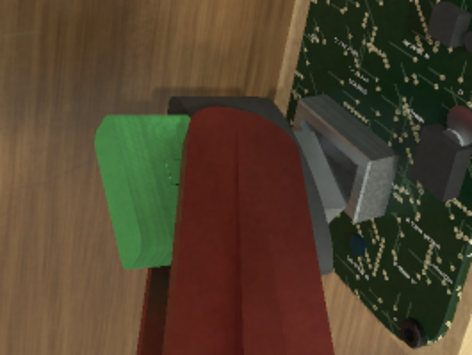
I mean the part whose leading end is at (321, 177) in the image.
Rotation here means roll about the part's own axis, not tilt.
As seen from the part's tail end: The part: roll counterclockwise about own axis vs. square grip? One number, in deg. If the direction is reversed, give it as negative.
-22
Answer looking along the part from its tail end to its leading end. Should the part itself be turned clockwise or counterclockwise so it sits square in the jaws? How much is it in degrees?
Counterclockwise, 22 degrees
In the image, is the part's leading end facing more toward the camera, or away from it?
Away
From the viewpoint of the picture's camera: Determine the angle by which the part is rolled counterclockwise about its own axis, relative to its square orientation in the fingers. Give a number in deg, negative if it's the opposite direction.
-22
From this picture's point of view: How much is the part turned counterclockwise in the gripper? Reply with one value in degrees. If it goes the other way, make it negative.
-22
